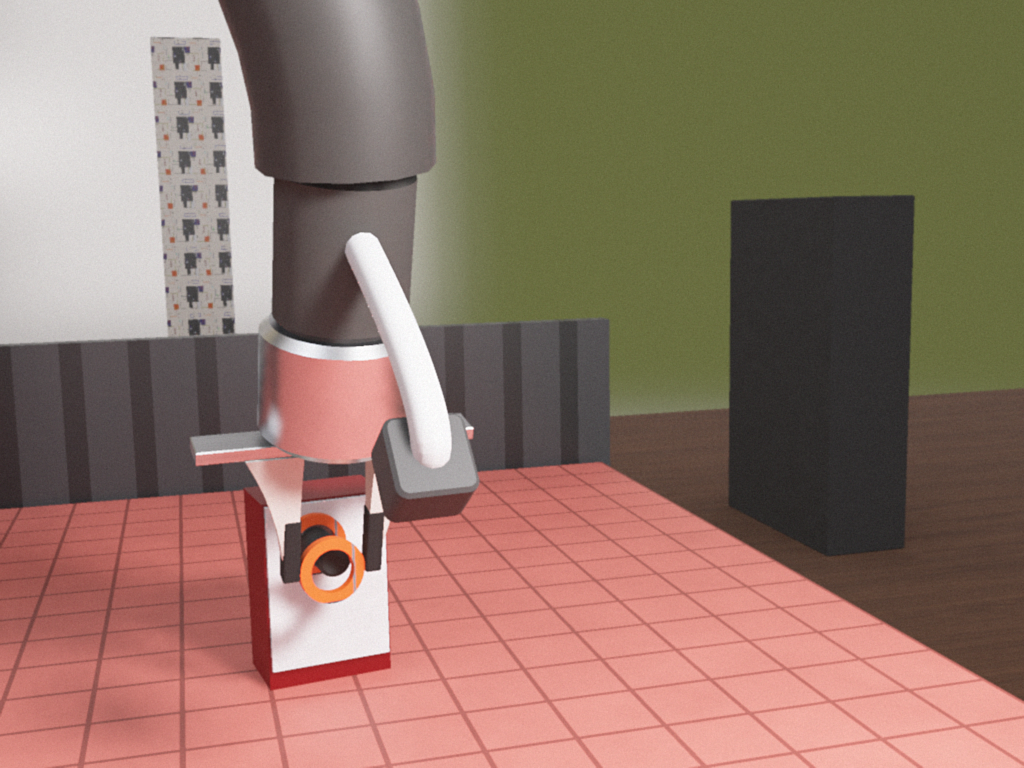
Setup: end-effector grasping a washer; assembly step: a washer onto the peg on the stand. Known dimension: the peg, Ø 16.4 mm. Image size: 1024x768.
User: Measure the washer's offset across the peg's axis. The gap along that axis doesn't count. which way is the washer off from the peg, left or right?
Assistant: left
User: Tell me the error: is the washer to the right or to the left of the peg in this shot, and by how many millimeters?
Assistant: To the left, 5.7 millimeters
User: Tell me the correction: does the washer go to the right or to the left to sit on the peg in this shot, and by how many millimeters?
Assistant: To the right, 5.7 millimeters
